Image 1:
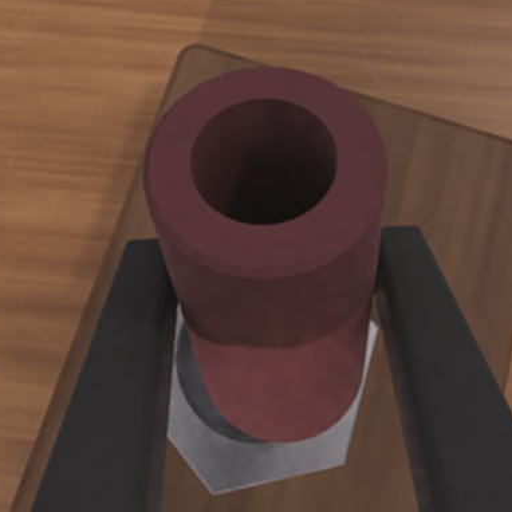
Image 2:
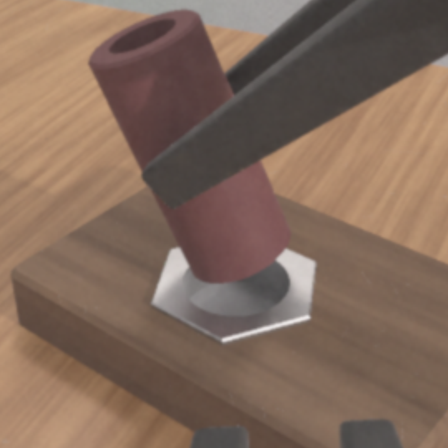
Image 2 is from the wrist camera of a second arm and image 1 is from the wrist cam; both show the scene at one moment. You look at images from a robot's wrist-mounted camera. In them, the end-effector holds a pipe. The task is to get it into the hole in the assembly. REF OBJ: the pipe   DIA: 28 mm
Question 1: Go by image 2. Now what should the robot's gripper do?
Swing the pipe's rear end 21 deg right and 4 deg to the near side, pivoting on its tip. Move the pipe 1.1 mm left and 4.5 mm to the near side. Then push it straight in.
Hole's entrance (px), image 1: (254, 355)
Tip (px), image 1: (282, 353)
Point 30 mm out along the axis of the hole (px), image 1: (256, 362)
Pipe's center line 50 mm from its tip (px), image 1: (268, 209)
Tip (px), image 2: (240, 249)
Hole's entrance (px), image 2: (236, 281)
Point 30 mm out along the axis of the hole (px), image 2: (235, 183)
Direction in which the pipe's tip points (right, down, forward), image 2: [0.36, 0.81, 0.46]
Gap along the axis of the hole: 6.9 mm
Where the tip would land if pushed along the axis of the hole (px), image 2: (240, 270)
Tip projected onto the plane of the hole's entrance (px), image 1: (280, 352)

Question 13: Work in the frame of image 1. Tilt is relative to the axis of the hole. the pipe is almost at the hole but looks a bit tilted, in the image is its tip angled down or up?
its tip is angled down.

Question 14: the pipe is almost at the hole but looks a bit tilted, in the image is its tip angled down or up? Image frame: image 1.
its tip is angled down.
